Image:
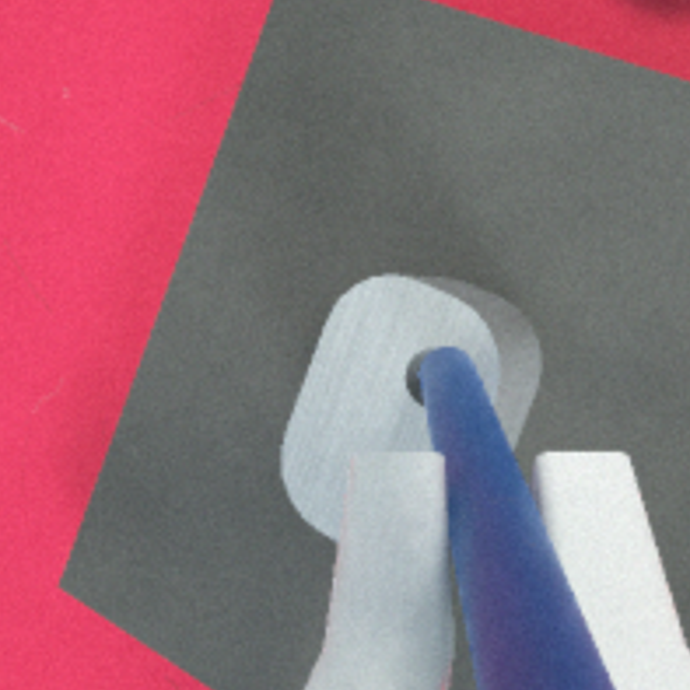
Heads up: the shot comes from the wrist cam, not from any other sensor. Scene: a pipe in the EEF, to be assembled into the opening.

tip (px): [447, 374]
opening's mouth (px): [432, 378]
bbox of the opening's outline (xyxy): [405, 348, 461, 408]
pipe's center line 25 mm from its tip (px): [462, 420]
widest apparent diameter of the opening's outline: 61 px
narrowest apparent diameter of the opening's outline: 55 px
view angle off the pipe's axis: 13.0°
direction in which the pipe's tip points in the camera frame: [0.00, -0.02, 1.00]
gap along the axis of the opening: 4.3 mm
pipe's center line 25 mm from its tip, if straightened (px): [379, 387]
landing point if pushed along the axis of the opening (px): [457, 373]

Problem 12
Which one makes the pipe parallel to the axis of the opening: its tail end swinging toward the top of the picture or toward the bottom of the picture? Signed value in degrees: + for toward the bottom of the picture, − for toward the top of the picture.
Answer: -13.0

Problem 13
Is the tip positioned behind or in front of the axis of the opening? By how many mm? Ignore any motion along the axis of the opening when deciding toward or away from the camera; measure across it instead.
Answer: in front, 4.0 mm

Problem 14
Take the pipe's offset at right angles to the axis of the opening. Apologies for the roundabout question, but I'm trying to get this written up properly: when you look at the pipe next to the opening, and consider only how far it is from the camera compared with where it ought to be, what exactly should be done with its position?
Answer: Move it farther from the camera

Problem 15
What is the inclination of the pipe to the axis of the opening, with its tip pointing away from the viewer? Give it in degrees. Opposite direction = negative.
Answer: 21.4

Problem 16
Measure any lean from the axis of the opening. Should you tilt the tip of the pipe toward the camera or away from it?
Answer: toward
